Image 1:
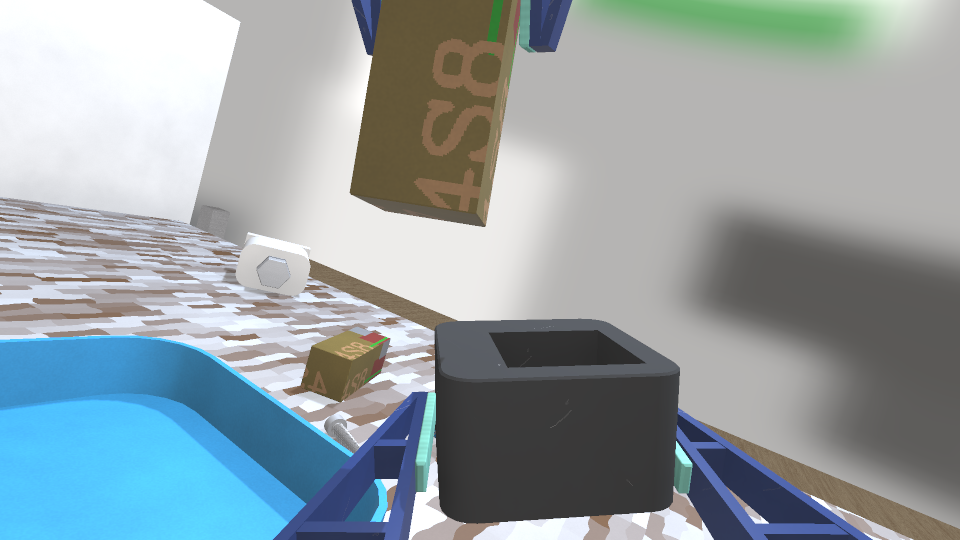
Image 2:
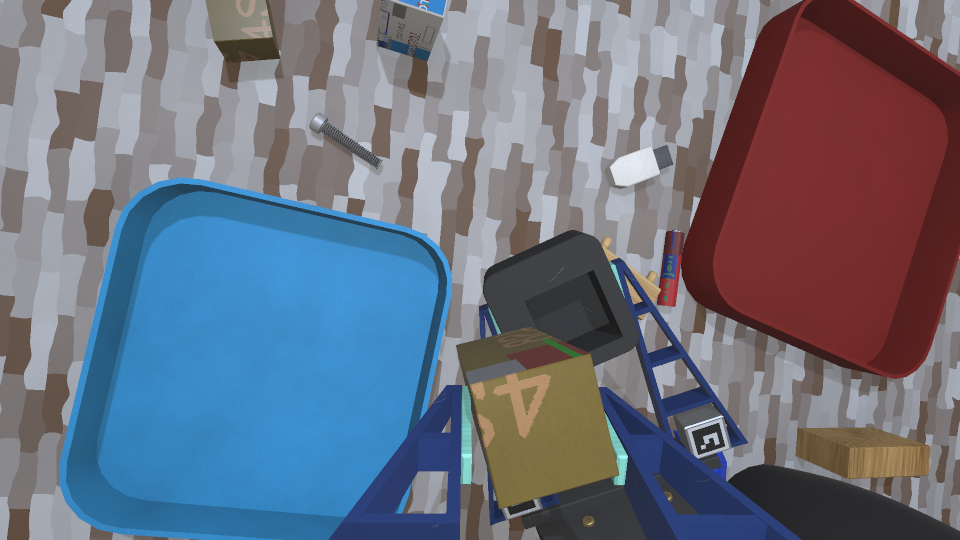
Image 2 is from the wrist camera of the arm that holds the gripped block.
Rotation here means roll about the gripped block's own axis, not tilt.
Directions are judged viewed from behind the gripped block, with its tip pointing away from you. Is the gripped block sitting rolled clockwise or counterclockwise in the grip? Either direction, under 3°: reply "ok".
counterclockwise

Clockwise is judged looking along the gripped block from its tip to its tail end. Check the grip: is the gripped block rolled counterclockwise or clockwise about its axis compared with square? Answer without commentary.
clockwise

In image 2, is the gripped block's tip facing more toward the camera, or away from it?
away

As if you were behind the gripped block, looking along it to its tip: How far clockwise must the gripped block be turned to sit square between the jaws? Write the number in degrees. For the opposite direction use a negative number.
15
